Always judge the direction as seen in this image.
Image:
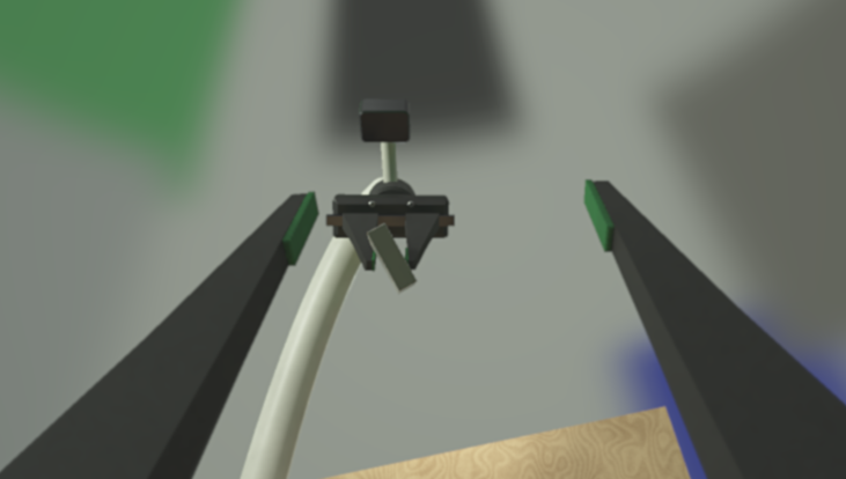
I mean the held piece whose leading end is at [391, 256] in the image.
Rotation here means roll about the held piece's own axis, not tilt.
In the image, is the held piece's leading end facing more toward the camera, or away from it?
Toward
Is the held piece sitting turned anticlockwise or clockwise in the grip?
Anticlockwise
